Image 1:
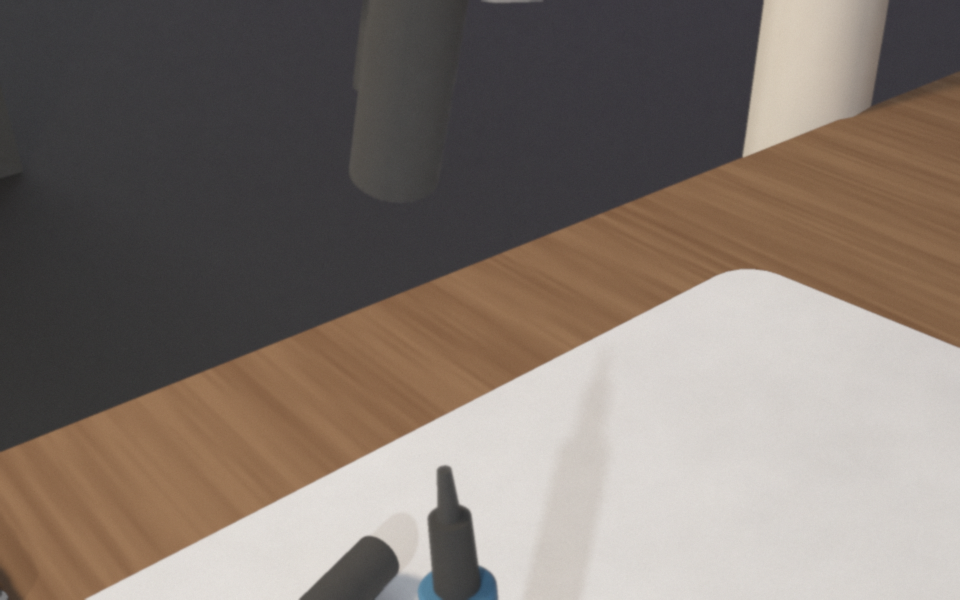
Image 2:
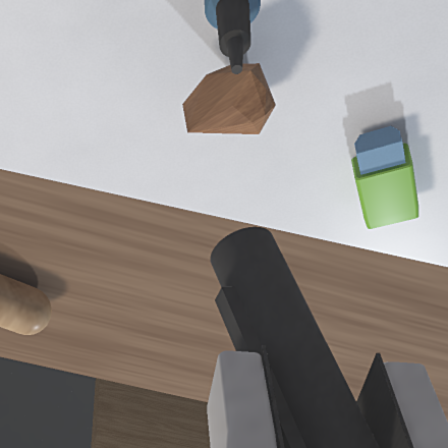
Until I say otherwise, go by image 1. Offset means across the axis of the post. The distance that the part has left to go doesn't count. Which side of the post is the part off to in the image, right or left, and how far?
Left, 2.3 mm

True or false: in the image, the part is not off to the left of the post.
False

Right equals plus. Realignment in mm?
2.3 mm

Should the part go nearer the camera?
No

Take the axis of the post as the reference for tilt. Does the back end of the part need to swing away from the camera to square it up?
Yes

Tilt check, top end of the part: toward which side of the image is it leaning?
Right

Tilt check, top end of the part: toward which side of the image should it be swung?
Left

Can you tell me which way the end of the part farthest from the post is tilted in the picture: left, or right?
Right
